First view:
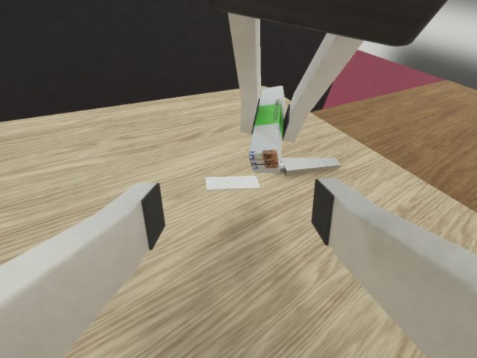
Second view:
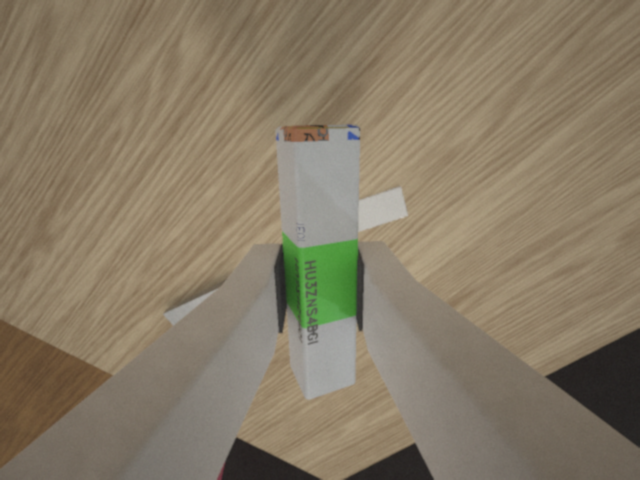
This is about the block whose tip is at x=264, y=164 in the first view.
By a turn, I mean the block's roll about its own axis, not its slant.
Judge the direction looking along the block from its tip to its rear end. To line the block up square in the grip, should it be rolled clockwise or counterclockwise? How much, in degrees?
22° clockwise
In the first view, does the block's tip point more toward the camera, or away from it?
Toward
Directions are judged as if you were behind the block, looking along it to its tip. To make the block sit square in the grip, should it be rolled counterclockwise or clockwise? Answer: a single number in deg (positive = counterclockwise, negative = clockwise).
22
